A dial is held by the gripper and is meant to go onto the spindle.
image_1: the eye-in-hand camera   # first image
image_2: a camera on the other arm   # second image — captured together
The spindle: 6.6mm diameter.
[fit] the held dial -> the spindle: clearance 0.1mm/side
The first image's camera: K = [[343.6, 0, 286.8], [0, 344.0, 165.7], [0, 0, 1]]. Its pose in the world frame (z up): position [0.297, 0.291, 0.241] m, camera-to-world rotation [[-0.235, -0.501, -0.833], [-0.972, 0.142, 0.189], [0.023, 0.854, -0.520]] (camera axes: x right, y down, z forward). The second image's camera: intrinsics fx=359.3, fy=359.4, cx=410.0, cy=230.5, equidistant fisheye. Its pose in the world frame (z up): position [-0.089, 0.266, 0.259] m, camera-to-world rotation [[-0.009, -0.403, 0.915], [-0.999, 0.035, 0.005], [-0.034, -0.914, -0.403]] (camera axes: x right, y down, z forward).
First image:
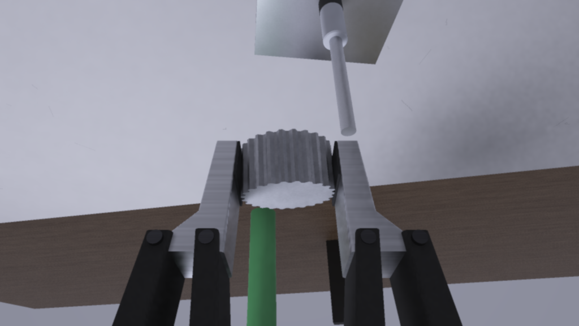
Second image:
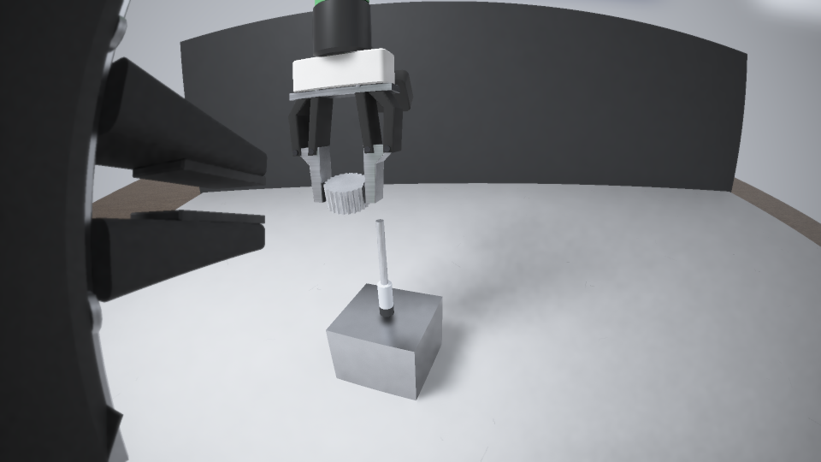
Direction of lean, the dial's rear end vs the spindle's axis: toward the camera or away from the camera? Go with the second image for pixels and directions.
toward
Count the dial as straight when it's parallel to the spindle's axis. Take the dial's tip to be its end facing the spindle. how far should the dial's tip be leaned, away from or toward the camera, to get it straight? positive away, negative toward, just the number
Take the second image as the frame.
-10°
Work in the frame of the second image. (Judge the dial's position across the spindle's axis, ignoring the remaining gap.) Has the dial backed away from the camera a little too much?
Yes
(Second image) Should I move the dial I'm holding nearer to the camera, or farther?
I should move it nearer.
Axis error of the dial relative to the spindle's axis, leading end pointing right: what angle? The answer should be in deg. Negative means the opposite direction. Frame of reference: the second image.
2
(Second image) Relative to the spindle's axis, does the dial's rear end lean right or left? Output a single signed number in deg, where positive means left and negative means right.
2
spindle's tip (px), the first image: x=348, y=131
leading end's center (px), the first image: x=285, y=149
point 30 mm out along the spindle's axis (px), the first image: x=357, y=194
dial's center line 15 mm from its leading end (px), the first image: x=287, y=185
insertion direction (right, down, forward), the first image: [-0.02, -0.85, 0.52]
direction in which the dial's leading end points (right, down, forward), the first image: [-0.05, -0.93, 0.37]
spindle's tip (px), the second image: x=379, y=220
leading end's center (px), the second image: x=348, y=203
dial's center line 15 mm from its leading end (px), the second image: x=346, y=187
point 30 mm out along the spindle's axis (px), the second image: x=377, y=184
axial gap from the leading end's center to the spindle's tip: 12 mm
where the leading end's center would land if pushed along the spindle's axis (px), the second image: x=350, y=217
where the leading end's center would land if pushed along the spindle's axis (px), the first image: x=285, y=126
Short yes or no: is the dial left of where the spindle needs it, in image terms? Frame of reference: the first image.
Yes
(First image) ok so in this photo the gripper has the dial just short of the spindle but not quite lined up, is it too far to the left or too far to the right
too far to the left
